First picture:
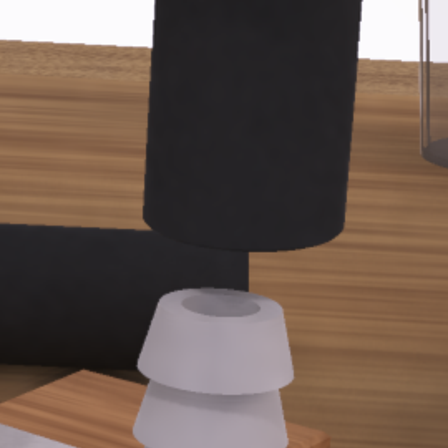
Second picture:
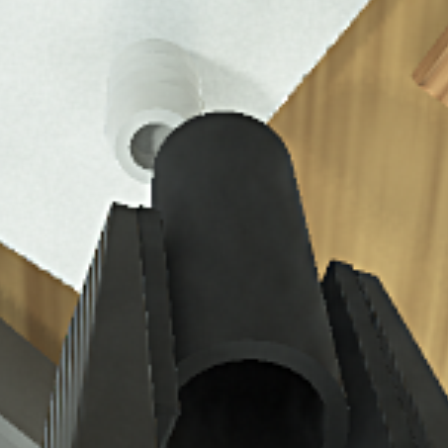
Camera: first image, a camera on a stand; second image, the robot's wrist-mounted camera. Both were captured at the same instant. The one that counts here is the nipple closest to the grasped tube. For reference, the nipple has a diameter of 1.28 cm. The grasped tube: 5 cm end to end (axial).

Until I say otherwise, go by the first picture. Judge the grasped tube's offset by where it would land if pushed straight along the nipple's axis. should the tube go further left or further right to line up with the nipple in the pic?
further left
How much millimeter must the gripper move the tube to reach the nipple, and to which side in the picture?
1 mm to the left
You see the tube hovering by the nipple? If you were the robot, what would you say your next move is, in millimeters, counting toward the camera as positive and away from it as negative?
+8 mm
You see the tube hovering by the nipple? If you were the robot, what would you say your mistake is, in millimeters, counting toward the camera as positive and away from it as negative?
-8 mm
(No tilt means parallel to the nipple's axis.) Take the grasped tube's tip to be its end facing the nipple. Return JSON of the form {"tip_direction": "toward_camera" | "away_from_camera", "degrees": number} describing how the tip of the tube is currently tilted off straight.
{"tip_direction": "away_from_camera", "degrees": 2}
